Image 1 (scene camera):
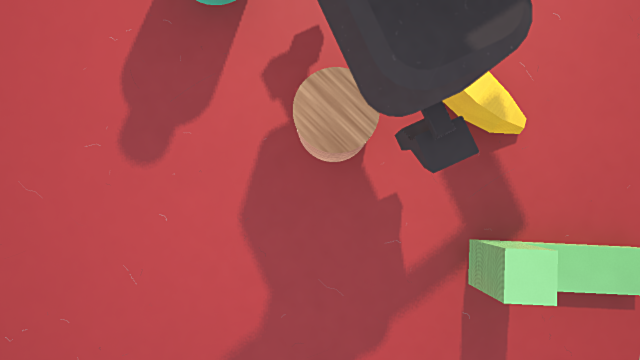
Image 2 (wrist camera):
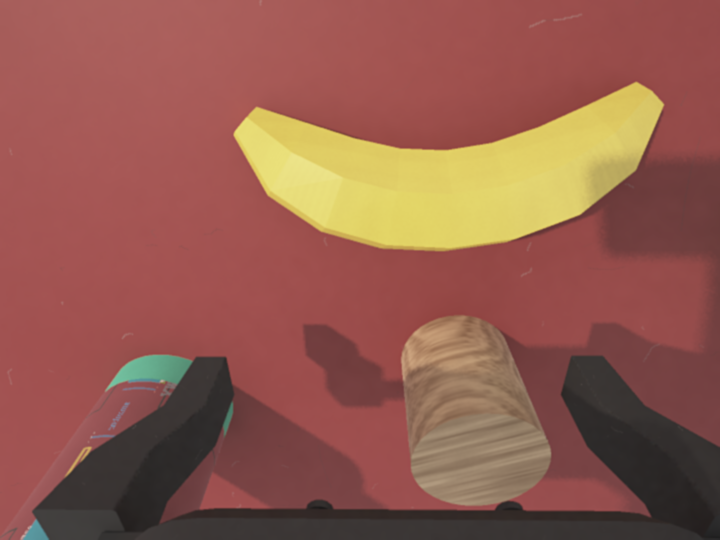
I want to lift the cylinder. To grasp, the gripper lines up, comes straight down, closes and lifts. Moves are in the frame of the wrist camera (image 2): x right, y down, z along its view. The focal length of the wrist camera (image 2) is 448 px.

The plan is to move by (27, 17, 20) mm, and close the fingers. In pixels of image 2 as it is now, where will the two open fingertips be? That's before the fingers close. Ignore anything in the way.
(322, 409) and (616, 410)

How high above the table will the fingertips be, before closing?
35 mm

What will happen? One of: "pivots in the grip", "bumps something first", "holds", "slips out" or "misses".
holds

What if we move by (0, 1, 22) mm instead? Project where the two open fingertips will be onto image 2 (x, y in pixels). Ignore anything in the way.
(248, 363) and (536, 363)

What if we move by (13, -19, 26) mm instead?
(284, 310) and (567, 308)

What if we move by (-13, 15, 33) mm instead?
(221, 395) and (491, 395)
